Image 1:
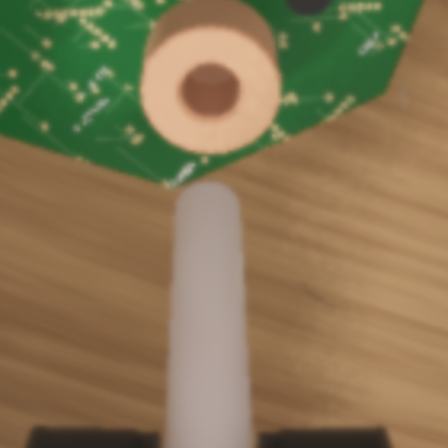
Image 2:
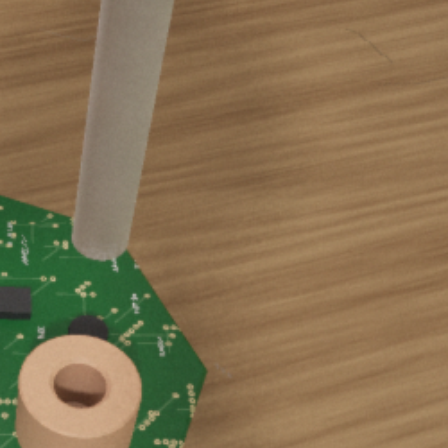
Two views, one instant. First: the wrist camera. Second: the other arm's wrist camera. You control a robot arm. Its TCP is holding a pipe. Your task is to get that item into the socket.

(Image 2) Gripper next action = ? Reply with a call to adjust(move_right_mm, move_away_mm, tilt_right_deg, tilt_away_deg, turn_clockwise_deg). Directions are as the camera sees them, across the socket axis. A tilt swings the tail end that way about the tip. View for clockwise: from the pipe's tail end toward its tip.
adjust(0.5, 0.2, 0, 0, 0)
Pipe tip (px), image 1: [207, 209]
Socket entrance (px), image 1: [211, 92]
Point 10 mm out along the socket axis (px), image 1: [211, 121]
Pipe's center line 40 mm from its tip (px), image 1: [208, 419]
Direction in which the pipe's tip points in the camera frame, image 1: [-0.06, -0.29, 0.95]
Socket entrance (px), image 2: [80, 382]
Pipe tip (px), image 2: [99, 239]
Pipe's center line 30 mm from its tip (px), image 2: [127, 65]
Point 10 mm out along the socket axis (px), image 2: [86, 347]
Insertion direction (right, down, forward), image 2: [-0.03, 0.67, 0.74]
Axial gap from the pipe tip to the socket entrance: 35.5 mm
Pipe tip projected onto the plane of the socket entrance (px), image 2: [77, 383]
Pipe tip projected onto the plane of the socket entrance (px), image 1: [208, 90]
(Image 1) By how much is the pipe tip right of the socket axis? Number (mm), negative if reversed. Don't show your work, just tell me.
-0.4
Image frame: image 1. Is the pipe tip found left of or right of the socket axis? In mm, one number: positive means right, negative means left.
-0.4
